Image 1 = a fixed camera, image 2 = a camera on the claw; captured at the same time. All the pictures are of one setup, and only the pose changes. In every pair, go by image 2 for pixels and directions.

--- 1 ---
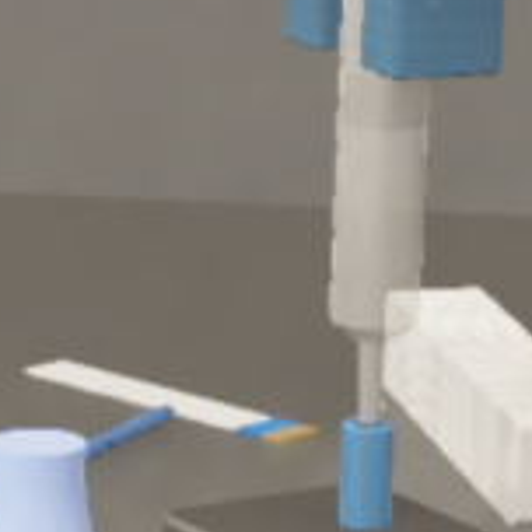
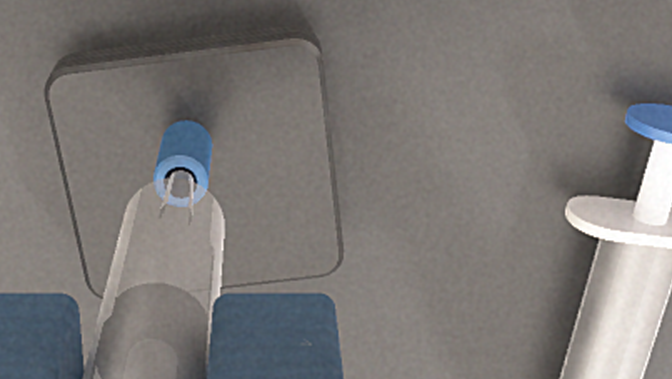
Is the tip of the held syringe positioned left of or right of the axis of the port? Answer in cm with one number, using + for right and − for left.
0.01
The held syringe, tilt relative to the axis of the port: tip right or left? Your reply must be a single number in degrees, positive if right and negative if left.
0
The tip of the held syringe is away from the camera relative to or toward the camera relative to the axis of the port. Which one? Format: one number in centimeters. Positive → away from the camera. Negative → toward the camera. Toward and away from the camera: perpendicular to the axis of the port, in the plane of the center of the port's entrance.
-0.02
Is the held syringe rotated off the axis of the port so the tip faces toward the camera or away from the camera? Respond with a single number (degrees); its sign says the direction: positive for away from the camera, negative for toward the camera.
1
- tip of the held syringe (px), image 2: (181, 182)
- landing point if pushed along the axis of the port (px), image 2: (181, 181)

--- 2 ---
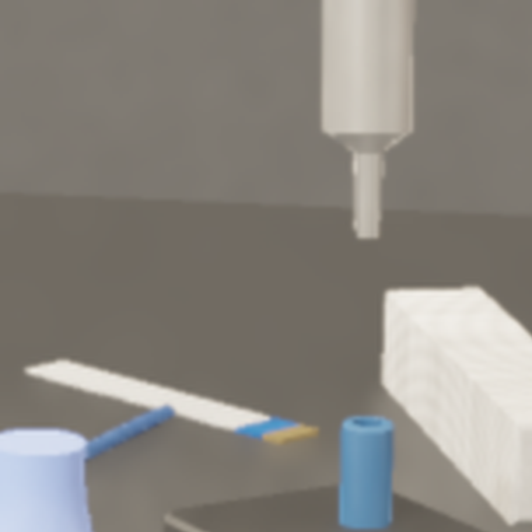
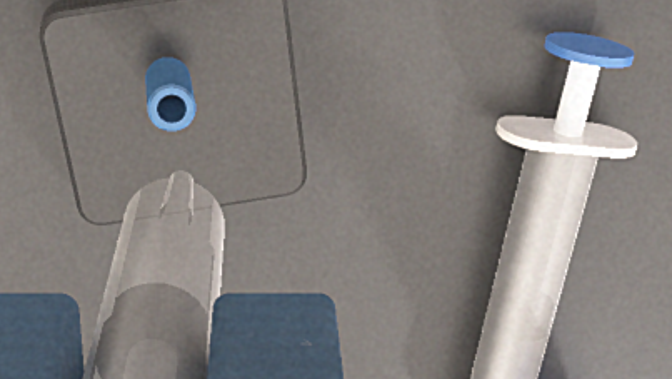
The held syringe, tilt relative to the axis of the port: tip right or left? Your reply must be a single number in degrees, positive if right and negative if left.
6
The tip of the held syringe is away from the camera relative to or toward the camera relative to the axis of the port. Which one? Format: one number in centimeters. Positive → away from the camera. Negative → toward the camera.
0.10
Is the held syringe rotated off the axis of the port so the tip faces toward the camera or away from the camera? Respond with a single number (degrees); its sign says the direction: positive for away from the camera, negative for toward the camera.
2
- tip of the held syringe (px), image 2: (181, 182)
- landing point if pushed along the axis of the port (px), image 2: (172, 115)

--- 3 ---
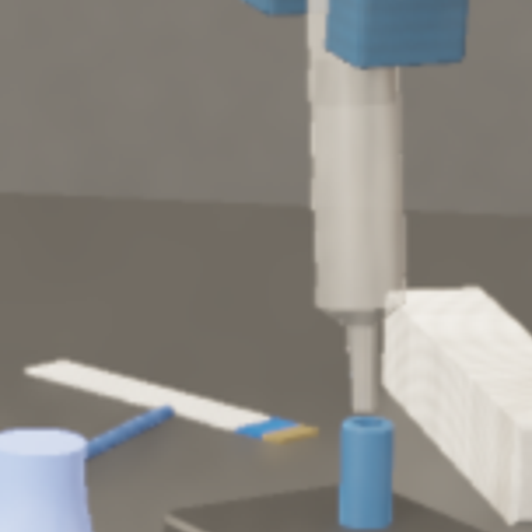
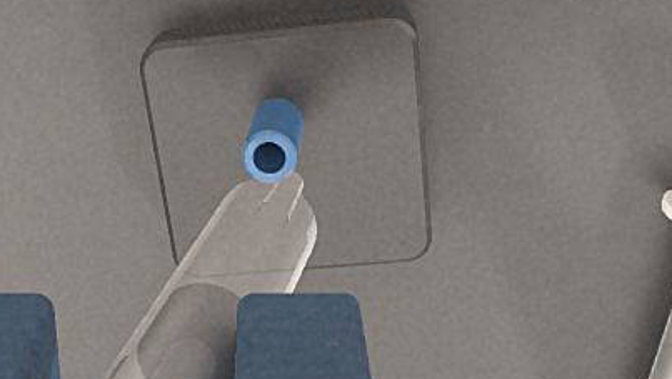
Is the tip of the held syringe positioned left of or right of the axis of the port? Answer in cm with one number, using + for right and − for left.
0.35
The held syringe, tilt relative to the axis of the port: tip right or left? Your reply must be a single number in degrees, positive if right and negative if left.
7
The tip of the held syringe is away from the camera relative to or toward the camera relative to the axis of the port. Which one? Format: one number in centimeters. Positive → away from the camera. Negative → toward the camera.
0.15
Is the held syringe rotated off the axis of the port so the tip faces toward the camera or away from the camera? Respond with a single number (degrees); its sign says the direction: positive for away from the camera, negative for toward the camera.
-2
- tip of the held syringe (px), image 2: (291, 182)
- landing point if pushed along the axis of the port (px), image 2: (293, 174)
